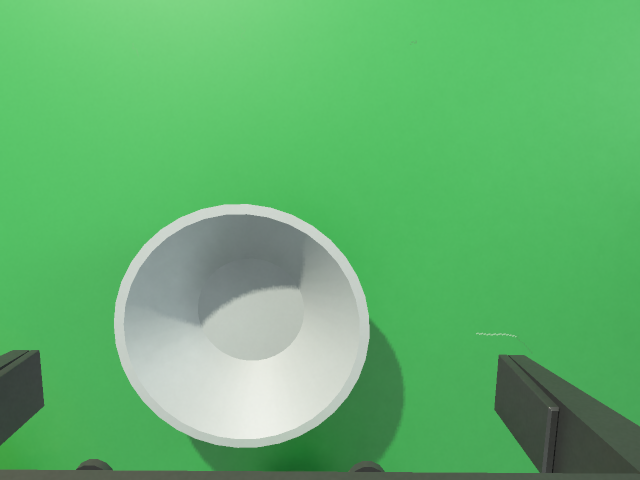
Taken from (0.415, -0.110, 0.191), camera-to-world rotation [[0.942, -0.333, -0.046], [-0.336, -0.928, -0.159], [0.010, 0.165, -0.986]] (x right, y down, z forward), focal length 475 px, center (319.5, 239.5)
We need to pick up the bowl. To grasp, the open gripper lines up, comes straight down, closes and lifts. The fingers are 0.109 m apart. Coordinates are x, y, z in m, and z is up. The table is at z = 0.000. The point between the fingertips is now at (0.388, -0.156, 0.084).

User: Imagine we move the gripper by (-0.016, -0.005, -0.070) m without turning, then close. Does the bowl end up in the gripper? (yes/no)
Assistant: yes

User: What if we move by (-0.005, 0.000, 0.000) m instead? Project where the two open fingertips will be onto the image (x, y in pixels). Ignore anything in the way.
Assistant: (24, 384) and (476, 388)
